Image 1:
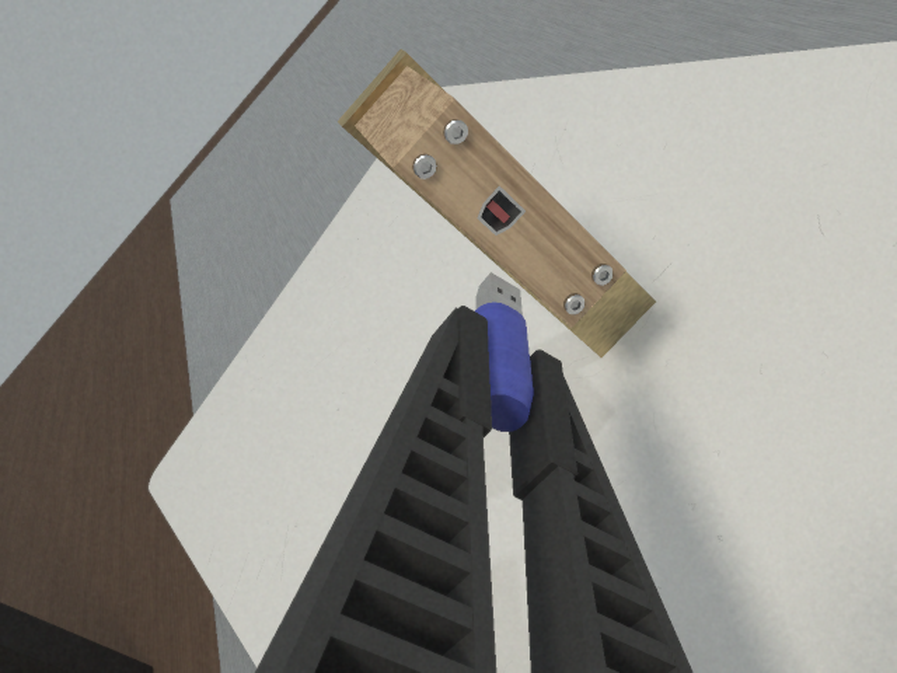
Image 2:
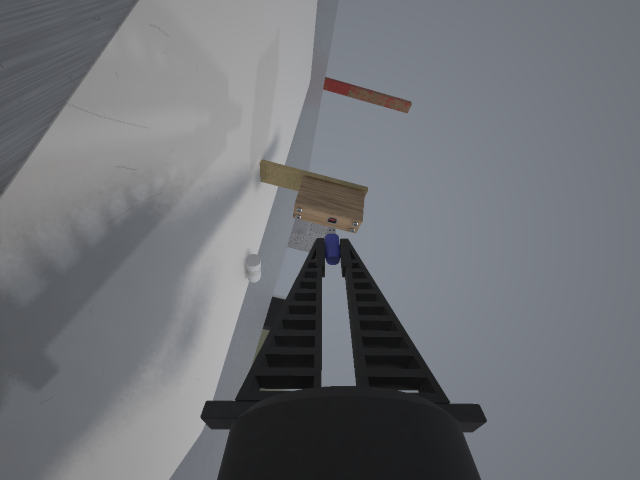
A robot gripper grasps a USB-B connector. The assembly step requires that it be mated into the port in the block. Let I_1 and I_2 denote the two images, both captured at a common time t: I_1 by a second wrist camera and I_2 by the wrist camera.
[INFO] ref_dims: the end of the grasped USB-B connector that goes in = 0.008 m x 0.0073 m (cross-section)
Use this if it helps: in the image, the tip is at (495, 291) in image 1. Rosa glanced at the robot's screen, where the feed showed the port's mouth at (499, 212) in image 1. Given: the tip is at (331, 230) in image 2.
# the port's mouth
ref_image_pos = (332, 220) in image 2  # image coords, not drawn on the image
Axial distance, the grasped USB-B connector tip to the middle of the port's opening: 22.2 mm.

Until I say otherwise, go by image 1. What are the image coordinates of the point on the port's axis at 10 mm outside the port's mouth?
(514, 226)
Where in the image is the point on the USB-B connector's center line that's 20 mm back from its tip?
(498, 346)
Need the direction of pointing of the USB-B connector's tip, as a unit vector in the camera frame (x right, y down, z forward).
[0.01, -0.60, 0.80]
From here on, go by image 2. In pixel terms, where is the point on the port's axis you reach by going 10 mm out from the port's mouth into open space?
(330, 228)
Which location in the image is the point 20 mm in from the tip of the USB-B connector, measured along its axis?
(332, 243)
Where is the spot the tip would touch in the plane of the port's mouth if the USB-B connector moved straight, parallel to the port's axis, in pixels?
(334, 211)
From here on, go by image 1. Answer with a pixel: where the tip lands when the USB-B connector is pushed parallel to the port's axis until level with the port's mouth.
(464, 256)
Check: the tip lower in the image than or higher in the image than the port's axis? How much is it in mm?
10 mm lower
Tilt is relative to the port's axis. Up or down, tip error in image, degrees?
Up 10°
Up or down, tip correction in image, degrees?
Down 10°
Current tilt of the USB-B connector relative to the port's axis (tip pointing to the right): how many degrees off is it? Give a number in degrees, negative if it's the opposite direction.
17
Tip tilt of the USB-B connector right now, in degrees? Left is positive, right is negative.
-17°
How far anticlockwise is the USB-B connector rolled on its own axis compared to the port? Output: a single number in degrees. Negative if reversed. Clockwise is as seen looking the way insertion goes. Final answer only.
12
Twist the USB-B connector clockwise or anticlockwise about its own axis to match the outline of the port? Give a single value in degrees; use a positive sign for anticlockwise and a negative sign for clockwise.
-12
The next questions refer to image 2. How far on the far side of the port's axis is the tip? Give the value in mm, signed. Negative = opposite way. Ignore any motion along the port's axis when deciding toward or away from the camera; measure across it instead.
-13
